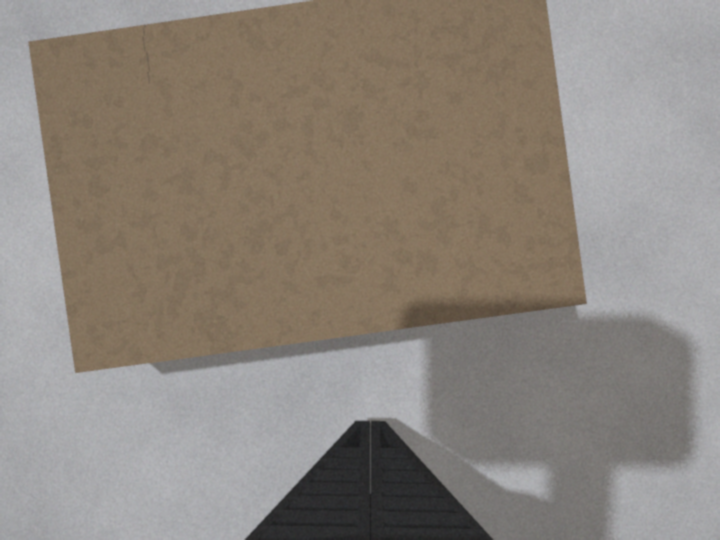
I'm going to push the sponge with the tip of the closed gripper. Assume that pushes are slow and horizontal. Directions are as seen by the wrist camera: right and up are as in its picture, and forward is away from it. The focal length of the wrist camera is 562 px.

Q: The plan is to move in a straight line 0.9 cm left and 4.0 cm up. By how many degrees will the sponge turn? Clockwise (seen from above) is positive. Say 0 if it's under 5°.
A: 0

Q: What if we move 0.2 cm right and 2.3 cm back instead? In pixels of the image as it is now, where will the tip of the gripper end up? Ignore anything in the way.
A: (380, 466)
